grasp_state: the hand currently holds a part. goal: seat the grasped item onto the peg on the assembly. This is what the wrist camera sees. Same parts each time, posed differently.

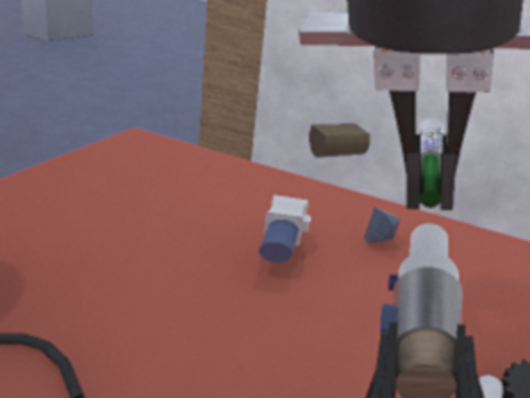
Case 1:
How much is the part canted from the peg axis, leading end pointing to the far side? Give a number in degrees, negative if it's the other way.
0

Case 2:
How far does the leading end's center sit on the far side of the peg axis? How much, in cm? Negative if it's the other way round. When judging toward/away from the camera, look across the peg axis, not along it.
0.0
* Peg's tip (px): x=430, y=199
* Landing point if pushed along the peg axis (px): x=430, y=199
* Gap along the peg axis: 3.0 cm

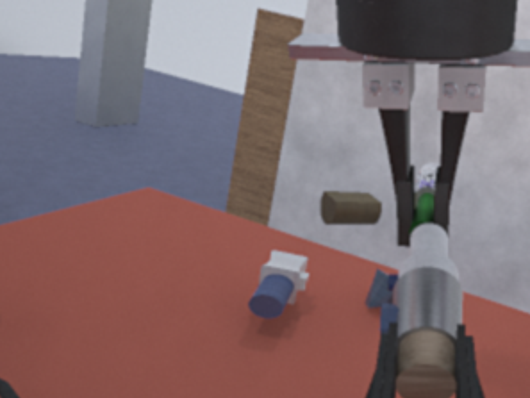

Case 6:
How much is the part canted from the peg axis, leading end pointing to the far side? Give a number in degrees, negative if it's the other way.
-10

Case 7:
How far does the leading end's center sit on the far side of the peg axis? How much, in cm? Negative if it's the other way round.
-0.2
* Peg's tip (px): x=420, y=232
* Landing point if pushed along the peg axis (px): x=430, y=229
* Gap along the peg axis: 0.9 cm

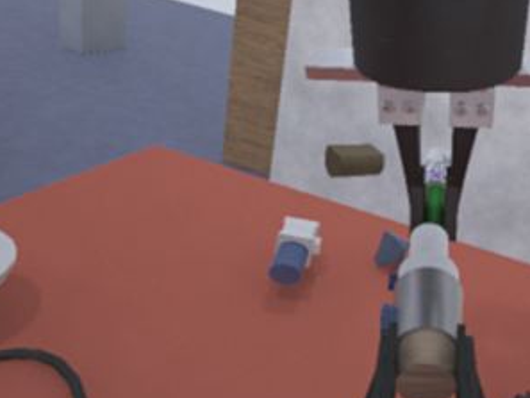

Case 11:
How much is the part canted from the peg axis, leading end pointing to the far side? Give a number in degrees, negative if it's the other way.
-1

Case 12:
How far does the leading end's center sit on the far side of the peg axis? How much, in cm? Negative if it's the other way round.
-1.2
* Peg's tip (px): x=432, y=230
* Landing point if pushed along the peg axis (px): x=432, y=206
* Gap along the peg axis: 2.5 cm

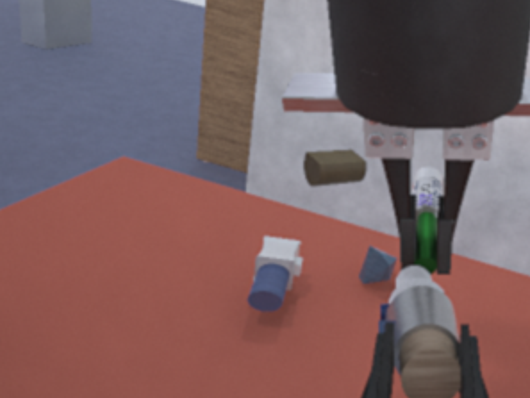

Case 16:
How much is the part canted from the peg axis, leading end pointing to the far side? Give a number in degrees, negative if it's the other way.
18

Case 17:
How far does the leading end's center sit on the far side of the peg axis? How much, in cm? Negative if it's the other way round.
0.2
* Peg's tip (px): x=425, y=266
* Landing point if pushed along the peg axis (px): x=414, y=269
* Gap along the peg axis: 0.8 cm

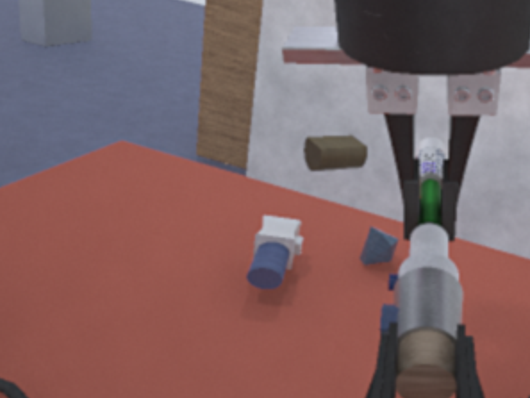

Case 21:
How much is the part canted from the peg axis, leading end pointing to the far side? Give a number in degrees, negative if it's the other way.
0

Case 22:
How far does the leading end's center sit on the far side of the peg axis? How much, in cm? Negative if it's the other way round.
0.0
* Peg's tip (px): x=429, y=231
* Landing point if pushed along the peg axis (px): x=429, y=231
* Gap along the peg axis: 0.6 cm

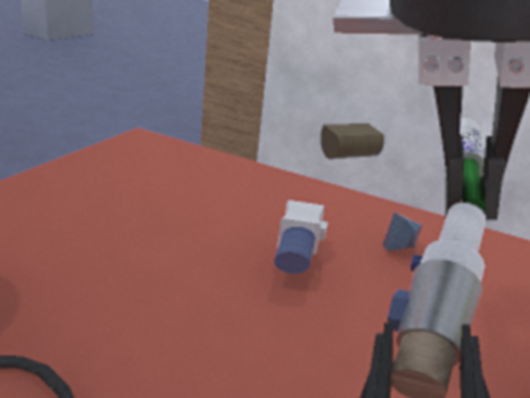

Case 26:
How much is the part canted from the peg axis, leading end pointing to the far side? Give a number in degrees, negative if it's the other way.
-10

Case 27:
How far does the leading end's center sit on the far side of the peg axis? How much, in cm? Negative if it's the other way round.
-0.2
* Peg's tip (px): x=474, y=208
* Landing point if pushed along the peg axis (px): x=465, y=204
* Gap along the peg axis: 0.9 cm

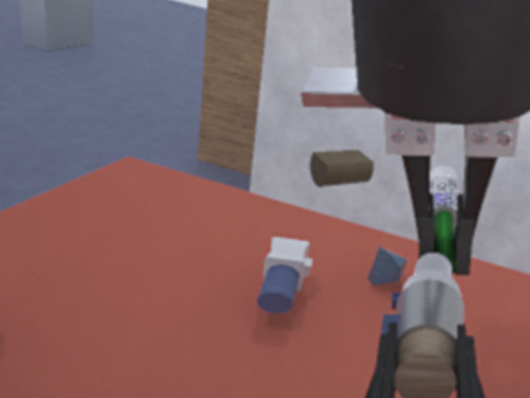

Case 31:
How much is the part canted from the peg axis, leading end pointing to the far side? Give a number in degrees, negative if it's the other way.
13

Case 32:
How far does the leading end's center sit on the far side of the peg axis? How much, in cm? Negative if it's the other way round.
0.0
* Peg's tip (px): x=445, y=267
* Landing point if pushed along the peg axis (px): x=433, y=267
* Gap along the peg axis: 0.2 cm

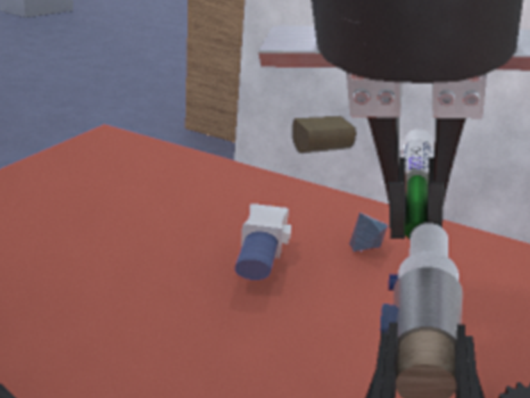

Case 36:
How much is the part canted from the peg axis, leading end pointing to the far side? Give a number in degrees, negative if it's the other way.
3

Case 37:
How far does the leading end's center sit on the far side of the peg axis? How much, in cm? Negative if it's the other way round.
0.1
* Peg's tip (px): x=415, y=231
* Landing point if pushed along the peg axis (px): x=429, y=233
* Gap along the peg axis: 0.3 cm
